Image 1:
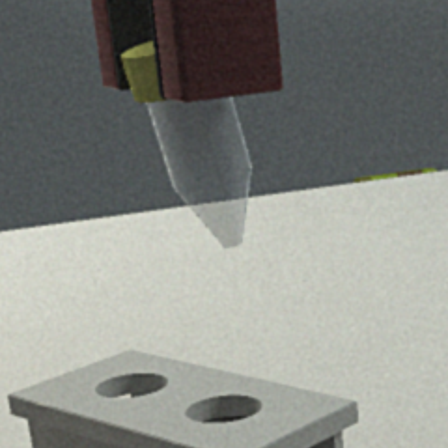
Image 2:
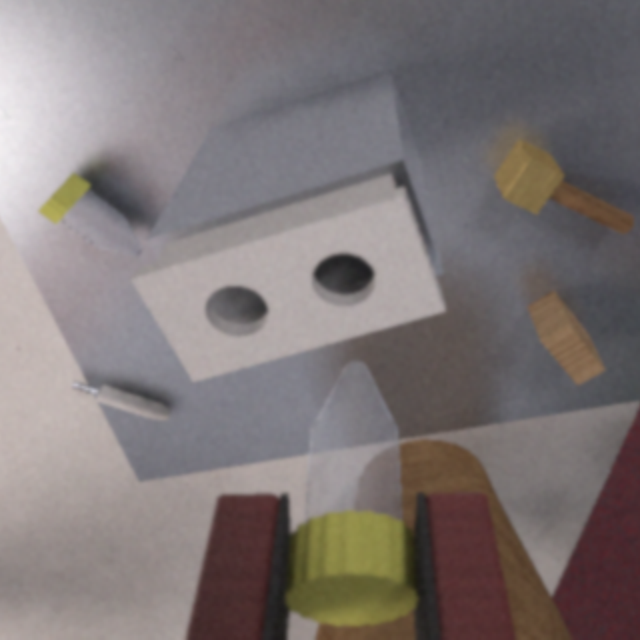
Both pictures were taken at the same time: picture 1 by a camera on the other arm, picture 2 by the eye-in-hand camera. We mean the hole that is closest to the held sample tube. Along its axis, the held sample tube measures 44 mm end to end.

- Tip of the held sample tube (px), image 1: (232, 244)
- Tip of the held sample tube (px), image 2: (355, 366)
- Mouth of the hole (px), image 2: (343, 280)
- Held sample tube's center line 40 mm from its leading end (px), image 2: (352, 574)
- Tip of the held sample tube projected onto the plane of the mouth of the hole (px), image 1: (250, 407)
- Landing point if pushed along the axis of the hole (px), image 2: (356, 265)
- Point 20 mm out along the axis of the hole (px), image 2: (342, 328)
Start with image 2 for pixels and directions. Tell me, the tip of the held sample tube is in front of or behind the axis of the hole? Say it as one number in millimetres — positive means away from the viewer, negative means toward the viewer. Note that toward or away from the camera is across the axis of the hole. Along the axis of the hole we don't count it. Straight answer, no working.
-5.0
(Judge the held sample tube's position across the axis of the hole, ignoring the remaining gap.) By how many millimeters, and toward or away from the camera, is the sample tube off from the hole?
5.0 mm toward the camera.
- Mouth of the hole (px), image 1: (223, 408)
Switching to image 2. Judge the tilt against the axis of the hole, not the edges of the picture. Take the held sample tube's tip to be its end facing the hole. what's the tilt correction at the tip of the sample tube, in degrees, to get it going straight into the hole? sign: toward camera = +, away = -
-11°
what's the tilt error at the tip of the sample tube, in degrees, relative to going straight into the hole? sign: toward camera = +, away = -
+11°
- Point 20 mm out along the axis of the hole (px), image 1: (214, 325)
